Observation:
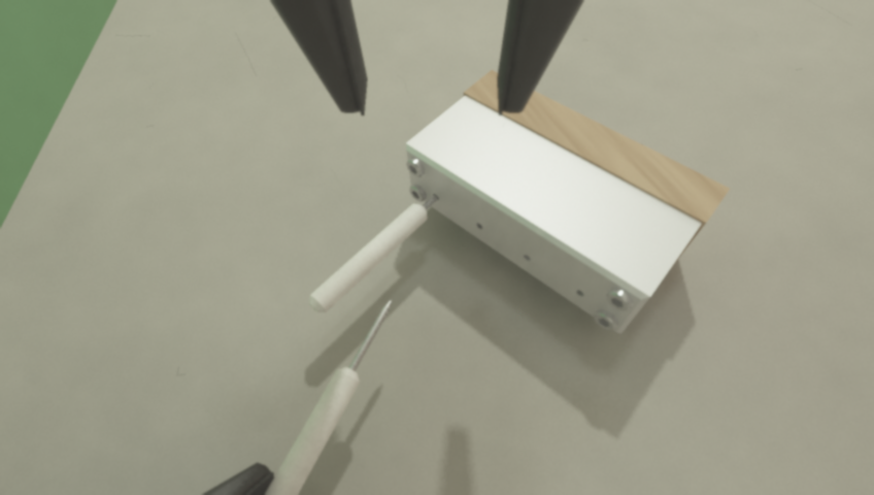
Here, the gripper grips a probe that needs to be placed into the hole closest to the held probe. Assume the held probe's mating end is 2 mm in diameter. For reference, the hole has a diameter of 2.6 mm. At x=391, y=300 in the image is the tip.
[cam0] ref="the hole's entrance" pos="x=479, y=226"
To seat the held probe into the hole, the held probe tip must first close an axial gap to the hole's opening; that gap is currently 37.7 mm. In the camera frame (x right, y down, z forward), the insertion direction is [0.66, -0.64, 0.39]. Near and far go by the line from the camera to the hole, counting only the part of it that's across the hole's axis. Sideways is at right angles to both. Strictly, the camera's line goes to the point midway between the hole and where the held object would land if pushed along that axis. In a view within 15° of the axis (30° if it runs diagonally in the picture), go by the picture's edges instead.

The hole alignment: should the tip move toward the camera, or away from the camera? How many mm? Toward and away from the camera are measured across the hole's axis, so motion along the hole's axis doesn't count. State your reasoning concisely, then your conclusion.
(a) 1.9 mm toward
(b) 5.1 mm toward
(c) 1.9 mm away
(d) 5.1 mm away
Tip at x=391, y=300, hole at x=479, y=226
Gap along the axis ≈ 37.7 mm
Pushed straight in, it lands at x=475, y=217
Its miss has a component of 2.9 px toward the camera
Scale that way ≈ 1.55 px/mm
Offset = 2.9 / 1.55 = 1.9 mm
Answer: c

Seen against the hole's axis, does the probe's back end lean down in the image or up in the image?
Down
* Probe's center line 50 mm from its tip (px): x=290, y=478
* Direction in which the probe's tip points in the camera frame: [0.45, -0.81, 0.38]
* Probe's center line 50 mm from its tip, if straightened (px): x=244, y=444
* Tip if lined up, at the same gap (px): x=396, y=308
